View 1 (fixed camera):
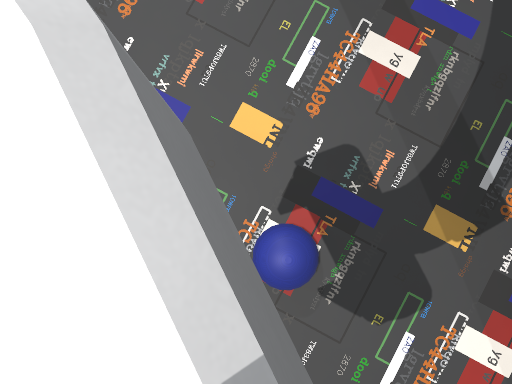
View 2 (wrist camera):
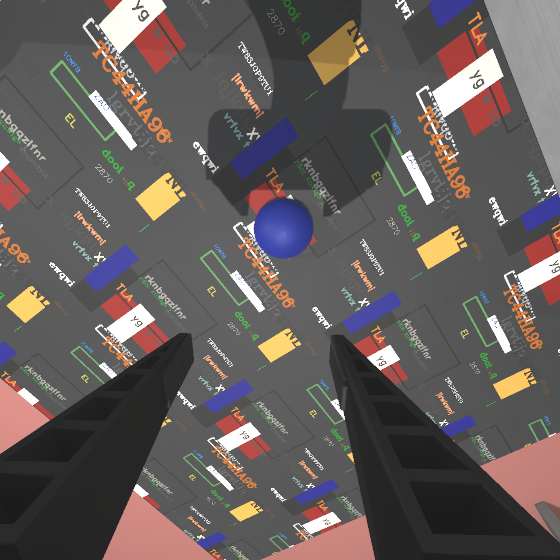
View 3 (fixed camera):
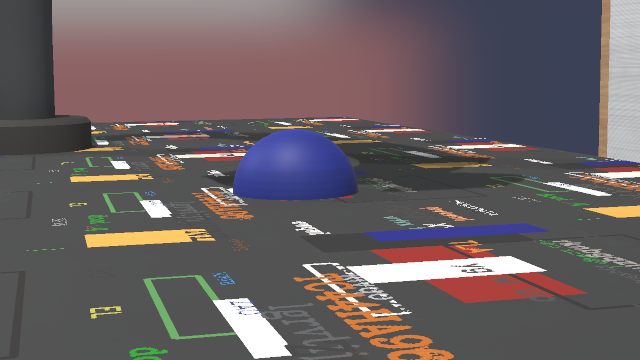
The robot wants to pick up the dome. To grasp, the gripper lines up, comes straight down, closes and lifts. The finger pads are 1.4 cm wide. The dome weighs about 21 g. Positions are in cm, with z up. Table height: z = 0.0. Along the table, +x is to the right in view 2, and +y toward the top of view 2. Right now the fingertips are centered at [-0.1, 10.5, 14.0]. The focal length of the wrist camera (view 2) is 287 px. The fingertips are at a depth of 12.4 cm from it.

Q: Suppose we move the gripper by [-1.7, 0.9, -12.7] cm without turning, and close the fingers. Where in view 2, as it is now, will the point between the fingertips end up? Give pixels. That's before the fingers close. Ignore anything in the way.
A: [253, 255]

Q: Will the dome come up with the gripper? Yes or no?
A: No
